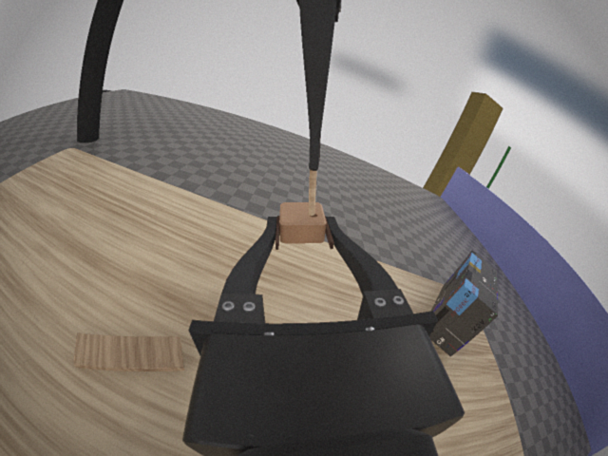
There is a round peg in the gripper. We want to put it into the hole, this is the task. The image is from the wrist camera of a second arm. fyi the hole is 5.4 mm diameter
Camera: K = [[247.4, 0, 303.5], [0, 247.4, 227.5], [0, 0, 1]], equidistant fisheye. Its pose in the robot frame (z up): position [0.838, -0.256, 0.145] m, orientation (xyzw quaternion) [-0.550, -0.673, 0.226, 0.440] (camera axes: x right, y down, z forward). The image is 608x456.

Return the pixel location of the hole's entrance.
[313, 214]
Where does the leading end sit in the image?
[311, 214]
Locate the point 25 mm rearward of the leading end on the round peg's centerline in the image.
[312, 179]
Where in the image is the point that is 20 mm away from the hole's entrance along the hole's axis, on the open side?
[315, 188]
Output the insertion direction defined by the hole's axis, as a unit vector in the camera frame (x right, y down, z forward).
[-0.04, 0.84, 0.54]
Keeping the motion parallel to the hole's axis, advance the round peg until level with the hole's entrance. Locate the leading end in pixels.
[311, 217]
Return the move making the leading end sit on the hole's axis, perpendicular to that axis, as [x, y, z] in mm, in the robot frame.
[-3.7, 1.6, 0.5]
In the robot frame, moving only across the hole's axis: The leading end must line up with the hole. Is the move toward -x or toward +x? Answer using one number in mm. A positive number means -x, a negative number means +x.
4
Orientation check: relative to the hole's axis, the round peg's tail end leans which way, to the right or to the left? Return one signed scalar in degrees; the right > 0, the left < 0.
-1
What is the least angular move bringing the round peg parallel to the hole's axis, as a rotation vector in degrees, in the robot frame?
[-1, -1, 0]
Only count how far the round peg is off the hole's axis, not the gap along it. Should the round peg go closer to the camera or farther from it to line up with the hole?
Farther
